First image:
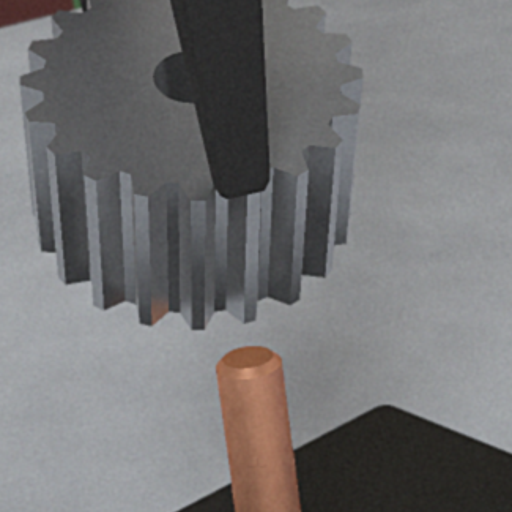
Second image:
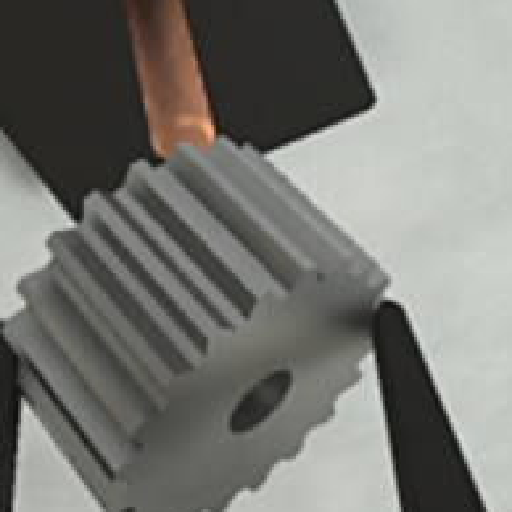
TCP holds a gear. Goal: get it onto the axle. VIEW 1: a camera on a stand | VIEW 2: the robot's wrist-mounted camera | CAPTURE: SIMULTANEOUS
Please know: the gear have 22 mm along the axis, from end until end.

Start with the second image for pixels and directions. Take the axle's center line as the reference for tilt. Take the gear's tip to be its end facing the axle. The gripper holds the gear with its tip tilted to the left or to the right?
The tip is tilted to the left.

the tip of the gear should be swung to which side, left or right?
right

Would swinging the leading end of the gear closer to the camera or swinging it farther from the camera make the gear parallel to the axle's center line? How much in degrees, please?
farther, 4 degrees

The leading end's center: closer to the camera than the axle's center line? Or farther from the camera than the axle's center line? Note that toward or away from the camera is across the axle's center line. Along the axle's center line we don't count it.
farther

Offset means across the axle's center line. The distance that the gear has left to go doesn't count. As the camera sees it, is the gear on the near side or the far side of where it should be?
the far side
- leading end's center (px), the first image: [192, 207]
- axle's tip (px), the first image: [247, 357]
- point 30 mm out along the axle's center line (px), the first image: [217, 127]
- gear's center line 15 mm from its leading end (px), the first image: [192, 119]
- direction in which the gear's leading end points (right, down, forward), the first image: [-0.02, 0.68, 0.73]
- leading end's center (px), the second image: [146, 272]
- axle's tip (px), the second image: [184, 143]
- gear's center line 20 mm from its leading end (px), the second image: [251, 391]
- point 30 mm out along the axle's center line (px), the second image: [228, 333]
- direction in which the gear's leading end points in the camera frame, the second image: [-0.62, -0.53, 0.58]
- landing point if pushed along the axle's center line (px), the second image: [127, 164]
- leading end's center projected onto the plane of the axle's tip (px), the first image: [210, 339]

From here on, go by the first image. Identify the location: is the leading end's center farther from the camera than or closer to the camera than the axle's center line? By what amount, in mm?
farther, 6.8 mm

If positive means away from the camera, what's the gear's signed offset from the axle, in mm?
+6.8 mm

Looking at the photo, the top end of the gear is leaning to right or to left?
right
